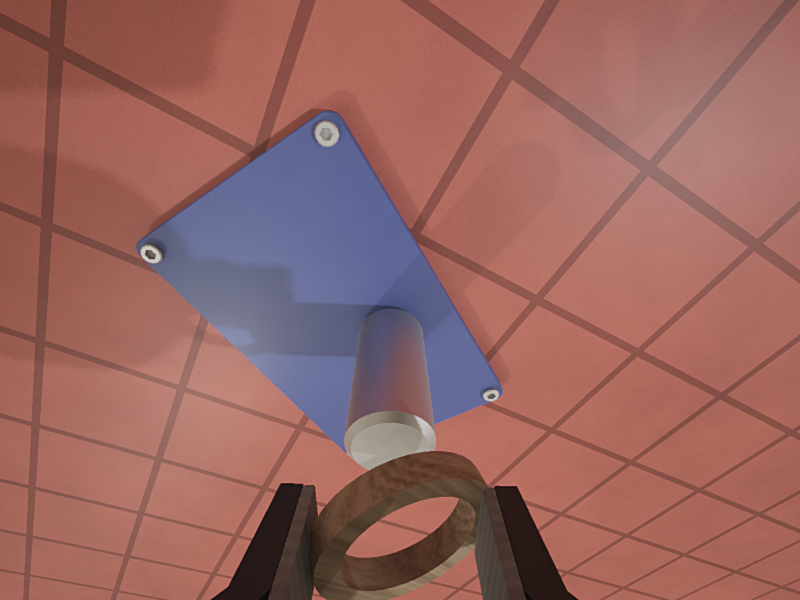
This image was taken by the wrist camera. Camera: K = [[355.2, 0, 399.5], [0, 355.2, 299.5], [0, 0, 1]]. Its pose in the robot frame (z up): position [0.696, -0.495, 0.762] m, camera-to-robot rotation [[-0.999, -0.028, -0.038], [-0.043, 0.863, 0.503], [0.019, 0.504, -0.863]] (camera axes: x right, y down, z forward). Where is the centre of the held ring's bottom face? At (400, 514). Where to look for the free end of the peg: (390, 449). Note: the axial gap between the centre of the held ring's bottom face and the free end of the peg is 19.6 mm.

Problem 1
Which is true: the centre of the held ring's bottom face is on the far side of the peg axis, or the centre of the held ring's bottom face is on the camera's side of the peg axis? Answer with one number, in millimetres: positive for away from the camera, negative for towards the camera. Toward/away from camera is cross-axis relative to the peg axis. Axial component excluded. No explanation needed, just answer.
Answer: -5.4
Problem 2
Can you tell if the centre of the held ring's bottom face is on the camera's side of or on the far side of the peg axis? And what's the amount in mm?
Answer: 5.4 mm to the camera's side
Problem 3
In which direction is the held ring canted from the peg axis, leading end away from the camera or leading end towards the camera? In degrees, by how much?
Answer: 1° away
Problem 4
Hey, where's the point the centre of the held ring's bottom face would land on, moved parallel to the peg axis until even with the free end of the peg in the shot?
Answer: (399, 436)
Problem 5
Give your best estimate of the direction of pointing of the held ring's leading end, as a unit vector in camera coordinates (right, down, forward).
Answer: [-0.34, -0.46, 0.82]
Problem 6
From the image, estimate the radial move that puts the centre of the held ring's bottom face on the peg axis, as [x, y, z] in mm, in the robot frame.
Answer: [2.1, 5.5, 0.0]
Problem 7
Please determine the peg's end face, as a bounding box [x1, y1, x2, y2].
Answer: [350, 423, 429, 473]
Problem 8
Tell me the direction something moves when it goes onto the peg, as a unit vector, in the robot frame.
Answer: [0.00, 0.00, -1.00]
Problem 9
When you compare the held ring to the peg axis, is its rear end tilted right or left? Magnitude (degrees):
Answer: 19° right
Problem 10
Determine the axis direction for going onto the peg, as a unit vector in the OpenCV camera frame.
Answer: [-0.02, -0.50, 0.86]
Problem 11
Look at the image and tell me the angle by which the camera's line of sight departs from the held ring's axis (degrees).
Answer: 62
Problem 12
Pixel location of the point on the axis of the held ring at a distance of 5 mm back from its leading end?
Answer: (409, 539)
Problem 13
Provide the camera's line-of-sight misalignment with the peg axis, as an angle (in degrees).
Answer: 53
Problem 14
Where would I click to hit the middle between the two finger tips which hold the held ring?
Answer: (398, 519)
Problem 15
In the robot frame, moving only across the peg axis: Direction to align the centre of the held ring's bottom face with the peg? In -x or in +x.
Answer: +x
